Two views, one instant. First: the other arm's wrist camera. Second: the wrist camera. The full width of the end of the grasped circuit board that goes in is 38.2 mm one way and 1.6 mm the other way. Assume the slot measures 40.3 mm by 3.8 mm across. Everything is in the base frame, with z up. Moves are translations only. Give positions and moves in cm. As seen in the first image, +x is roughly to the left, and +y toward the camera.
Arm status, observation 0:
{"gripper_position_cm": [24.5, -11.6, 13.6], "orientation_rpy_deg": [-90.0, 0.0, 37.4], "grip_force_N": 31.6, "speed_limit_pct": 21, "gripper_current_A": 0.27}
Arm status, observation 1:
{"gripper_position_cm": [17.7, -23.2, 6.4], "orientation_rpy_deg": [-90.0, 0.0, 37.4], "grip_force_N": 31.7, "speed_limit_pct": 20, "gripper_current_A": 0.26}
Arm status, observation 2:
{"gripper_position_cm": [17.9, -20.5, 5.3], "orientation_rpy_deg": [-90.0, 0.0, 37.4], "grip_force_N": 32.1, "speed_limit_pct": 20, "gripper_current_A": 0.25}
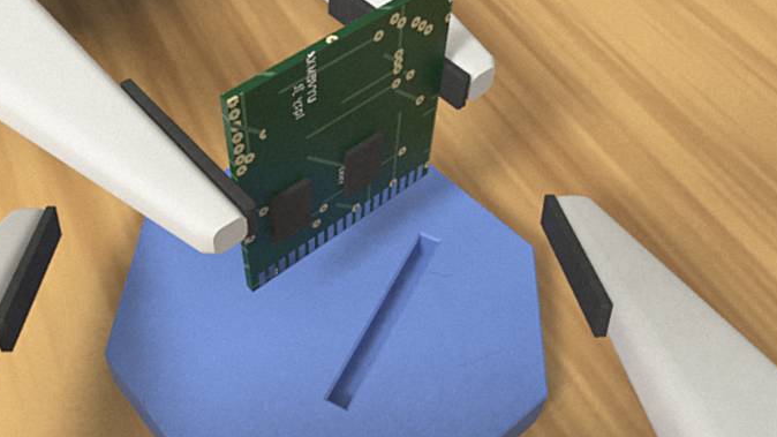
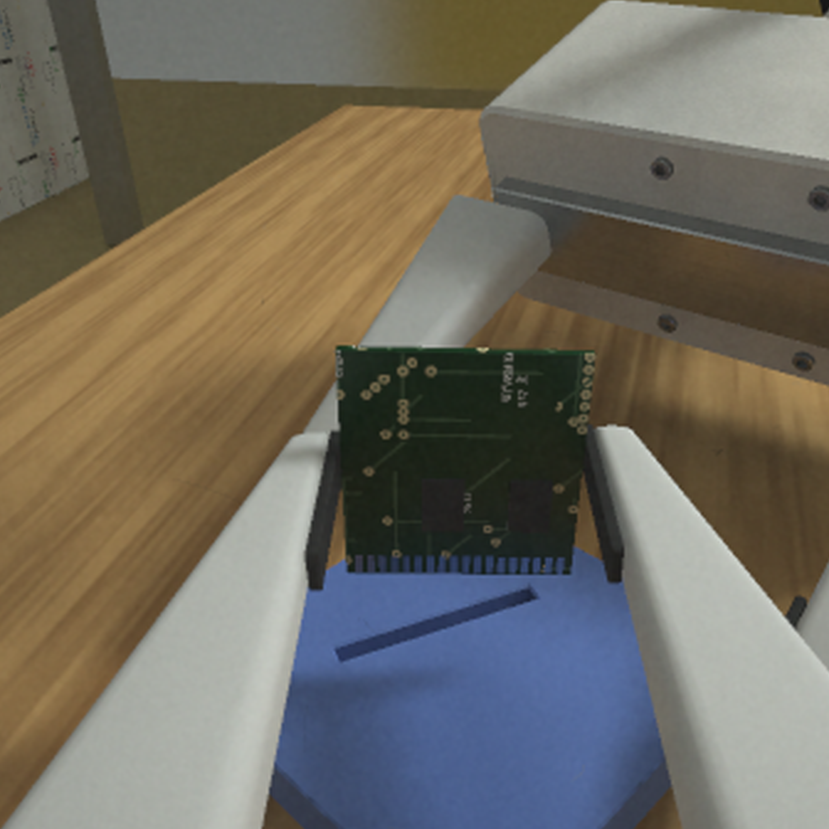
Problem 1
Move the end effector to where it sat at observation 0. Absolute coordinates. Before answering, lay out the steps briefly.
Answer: Now at [17.9, -20.5, 5.3]
Move by [6.6, 8.9, 8.3]
x: 17.9 + 6.6 = 24.5
y: -20.5 + 8.9 = -11.6
z: 5.3 + 8.3 = 13.6
Final answer: [24.5, -11.6, 13.6]
